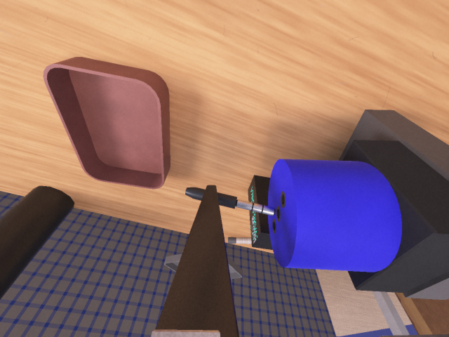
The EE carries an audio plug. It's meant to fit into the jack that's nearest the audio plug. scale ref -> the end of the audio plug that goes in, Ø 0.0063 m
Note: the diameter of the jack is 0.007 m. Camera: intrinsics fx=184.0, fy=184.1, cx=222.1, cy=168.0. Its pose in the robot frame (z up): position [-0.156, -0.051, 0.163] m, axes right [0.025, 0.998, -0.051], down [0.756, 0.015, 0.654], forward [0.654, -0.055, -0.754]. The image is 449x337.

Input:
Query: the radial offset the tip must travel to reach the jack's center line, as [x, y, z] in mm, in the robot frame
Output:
[-1.8, 0.0, 2.6]
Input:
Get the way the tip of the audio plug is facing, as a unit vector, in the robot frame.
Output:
[0.10, 0.98, 0.19]
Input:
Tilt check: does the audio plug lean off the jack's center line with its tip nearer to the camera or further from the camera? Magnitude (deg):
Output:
nearer, 3°
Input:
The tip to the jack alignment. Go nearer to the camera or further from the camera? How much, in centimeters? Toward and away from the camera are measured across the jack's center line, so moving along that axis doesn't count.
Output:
Hard to tell from this view: somewhere between 1.00 cm nearer and 0.20 cm further. I'd look again from closer, or from another side.
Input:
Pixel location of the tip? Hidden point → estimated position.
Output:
(274, 212)
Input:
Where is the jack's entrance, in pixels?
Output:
(278, 213)
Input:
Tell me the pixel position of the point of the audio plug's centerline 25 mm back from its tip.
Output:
(242, 204)
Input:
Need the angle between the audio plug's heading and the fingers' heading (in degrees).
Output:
103°
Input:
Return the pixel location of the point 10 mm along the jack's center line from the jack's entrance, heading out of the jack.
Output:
(264, 213)
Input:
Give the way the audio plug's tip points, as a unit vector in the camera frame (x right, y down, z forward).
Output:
[0.97, 0.21, -0.13]
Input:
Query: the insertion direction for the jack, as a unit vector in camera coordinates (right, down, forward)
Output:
[1.00, 0.03, -0.04]
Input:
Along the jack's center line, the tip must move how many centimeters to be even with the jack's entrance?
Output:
0.20 cm
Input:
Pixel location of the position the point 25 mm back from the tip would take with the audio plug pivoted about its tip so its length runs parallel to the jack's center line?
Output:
(241, 210)
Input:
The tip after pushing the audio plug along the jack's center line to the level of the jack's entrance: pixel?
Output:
(277, 212)
